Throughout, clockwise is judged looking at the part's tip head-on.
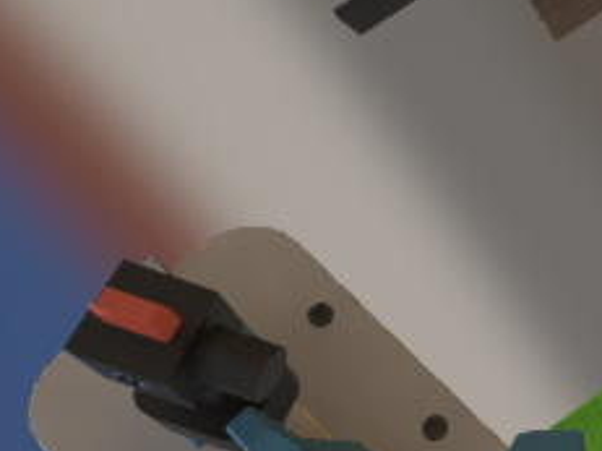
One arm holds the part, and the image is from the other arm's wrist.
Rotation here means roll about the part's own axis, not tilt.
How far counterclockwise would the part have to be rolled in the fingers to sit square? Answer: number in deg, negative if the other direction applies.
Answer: -23
